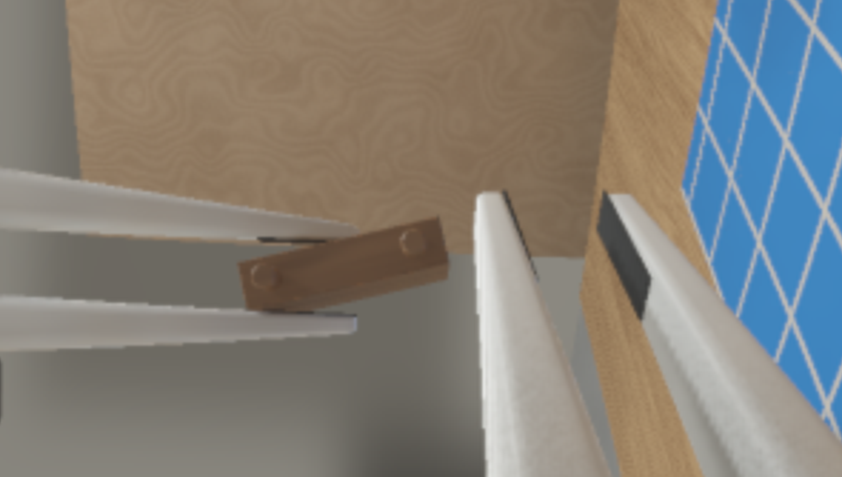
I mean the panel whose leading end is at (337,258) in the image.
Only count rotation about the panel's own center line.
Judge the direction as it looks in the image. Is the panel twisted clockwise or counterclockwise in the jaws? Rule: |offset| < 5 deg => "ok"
Counterclockwise
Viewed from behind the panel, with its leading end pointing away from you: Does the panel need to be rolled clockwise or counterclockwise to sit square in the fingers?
Counterclockwise
